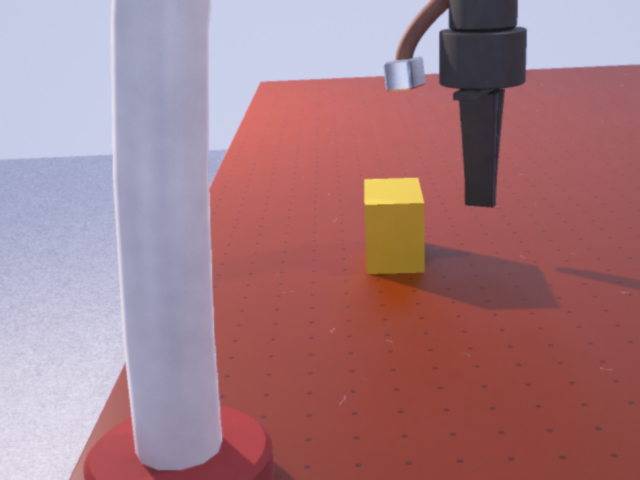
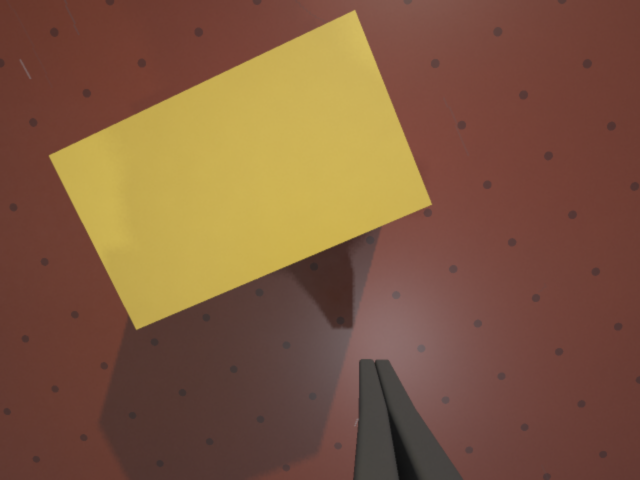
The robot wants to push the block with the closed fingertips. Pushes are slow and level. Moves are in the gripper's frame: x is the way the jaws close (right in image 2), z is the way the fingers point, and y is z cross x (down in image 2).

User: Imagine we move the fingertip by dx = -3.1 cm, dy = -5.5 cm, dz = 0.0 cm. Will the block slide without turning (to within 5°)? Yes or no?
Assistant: Yes

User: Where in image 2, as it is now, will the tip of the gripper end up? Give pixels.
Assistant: (266, 211)
